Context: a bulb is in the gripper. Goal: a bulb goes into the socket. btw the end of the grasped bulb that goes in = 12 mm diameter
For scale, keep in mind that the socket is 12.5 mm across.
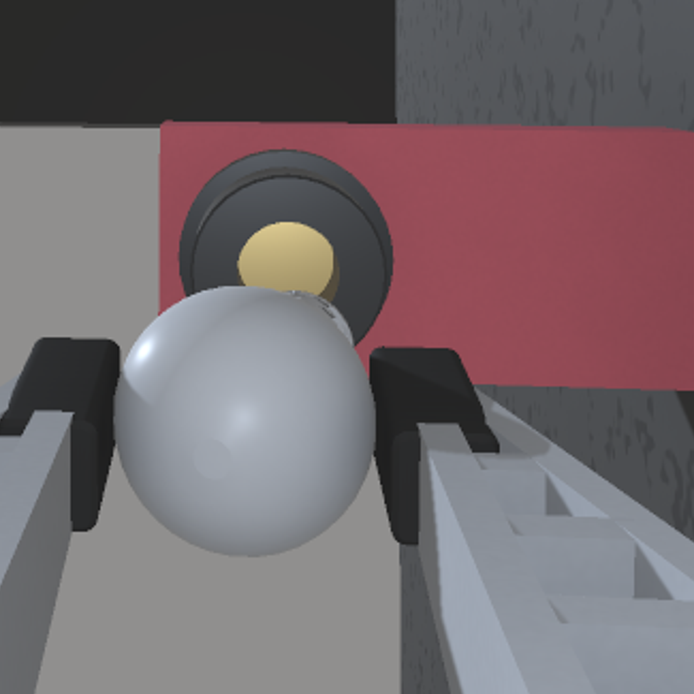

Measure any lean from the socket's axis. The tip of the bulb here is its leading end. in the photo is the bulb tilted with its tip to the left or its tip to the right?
right
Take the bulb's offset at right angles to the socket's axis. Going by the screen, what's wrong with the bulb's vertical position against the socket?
It's low
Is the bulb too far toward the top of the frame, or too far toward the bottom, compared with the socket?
Too far toward the bottom
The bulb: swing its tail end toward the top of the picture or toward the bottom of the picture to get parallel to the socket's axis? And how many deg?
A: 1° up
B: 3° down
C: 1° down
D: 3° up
D
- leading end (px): [298, 345]
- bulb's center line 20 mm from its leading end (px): [257, 399]
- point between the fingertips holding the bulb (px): [243, 388]
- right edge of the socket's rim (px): [339, 273]
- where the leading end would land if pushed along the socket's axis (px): [290, 300]
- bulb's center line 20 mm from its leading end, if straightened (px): [306, 388]
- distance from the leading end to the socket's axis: 3.3 mm
